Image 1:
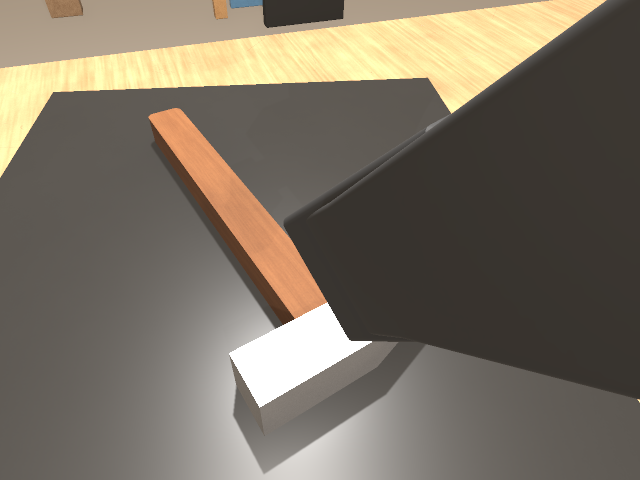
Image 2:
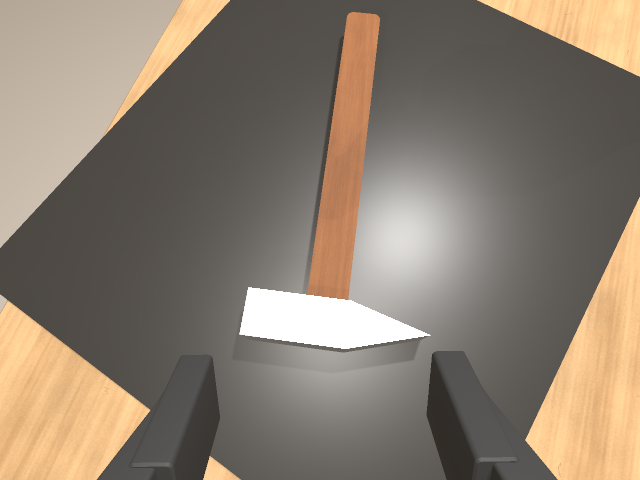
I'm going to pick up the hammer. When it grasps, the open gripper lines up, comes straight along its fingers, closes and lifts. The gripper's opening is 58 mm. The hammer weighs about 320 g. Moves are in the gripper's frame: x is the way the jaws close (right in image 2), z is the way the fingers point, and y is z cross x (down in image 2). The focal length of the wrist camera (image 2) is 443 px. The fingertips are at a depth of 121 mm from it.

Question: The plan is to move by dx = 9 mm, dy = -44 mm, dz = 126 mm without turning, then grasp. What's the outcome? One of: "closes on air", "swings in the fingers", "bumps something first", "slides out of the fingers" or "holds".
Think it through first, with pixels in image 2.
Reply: Open fingertips: (278, 147) and (393, 145)
Their height above the table: 36 mm
Way in: clear.
Between the pads: nothing. They close 17 mm short of it.
Answer: closes on air

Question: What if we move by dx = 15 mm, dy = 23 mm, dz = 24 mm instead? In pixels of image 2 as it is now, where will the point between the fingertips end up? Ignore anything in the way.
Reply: (365, 392)

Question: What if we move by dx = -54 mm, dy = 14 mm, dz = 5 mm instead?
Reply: (142, 416)
